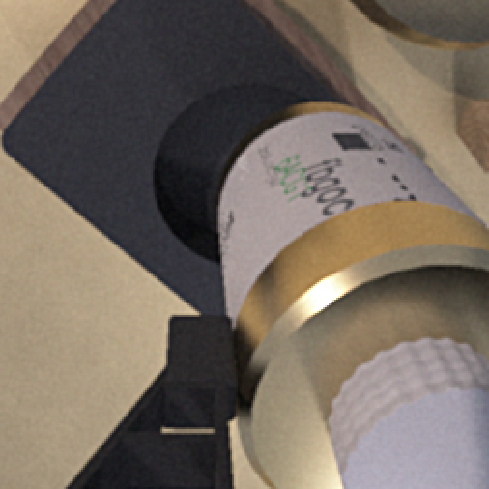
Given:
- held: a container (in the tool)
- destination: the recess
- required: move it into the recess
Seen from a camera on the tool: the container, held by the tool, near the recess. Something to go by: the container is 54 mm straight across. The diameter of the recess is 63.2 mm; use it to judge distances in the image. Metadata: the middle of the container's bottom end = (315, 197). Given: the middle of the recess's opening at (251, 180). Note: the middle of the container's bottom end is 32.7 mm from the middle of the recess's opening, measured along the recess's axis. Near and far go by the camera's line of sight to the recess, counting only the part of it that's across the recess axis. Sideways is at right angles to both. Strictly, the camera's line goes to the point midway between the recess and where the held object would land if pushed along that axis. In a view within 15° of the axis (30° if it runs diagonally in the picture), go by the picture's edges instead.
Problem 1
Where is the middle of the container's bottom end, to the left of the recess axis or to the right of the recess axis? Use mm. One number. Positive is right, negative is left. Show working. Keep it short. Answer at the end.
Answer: Leading end at (315, 197), recess at (251, 180)
Gap along the axis ≈ 32.7 mm
Pushed straight in, it lands at (298, 161)
Its miss has a component of 50.7 px right
Scale that way ≈ 3.12 px/mm
Offset = 50.7 / 3.12 = 16.2 mm
So: 16.2
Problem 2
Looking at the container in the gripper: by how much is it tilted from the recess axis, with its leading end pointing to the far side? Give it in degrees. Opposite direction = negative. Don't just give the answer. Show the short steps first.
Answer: Leading end at (315, 197)
50 mm back along its center line: (357, 283)
If it were straight, that would be at (357, 283)
The difference has a component of 0.0 px to the far side
At about 4.19 px/mm, that's 0.0 / 4.19 = 0.0 mm
Its back end leans asin(0.0 / 50) = 0° that way
So: 0
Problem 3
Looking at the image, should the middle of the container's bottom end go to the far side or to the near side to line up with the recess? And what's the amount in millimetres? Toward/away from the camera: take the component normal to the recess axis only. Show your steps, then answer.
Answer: Leading end at (315, 197), recess at (251, 180)
Gap along the axis ≈ 32.7 mm
Pushed straight in, it lands at (298, 161)
Its miss has a component of 1.4 px to the near side
Scale that way ≈ 2.95 px/mm
Offset = 1.4 / 2.95 = 0.5 mm
So: far side, 0.5 mm
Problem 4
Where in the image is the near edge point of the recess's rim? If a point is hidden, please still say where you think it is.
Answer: (215, 90)
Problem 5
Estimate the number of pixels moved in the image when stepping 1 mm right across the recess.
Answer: 3.1
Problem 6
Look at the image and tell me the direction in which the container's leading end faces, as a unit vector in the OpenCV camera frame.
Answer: [0.00, -0.43, 0.90]
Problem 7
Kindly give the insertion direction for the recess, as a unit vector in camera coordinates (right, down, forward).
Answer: [0.00, -0.43, 0.90]
